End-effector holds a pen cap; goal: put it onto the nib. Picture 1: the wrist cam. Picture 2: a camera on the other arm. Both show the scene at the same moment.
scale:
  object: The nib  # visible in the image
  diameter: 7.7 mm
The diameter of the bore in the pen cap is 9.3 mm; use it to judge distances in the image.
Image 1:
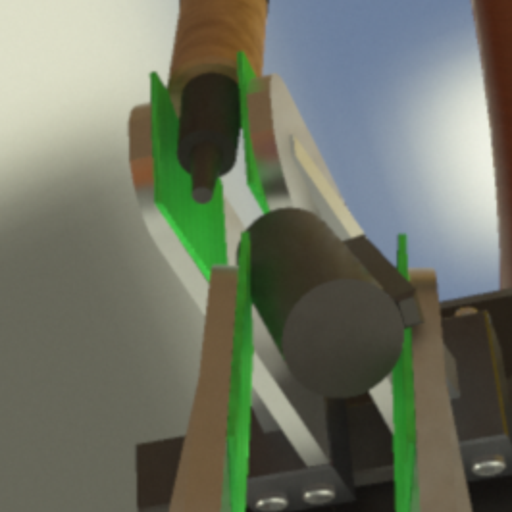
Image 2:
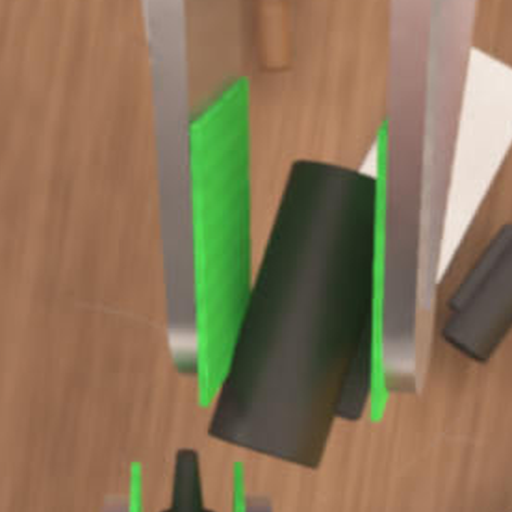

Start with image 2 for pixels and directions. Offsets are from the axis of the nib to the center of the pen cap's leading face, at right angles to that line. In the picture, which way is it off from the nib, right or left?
right
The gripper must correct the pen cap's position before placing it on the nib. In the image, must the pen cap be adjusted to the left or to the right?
To the left
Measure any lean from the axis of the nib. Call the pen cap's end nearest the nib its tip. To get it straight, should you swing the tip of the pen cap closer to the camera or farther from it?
farther
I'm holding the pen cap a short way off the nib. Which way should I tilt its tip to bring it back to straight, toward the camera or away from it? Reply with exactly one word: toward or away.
away
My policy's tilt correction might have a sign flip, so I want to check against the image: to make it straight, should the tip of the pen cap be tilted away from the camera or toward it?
The tip should be tilted away from the camera.
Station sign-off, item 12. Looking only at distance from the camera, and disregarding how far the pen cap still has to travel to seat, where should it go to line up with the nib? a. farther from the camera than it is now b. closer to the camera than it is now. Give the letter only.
a
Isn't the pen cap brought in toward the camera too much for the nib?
Yes
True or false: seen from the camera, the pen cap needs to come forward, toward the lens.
False
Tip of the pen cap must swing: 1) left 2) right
2
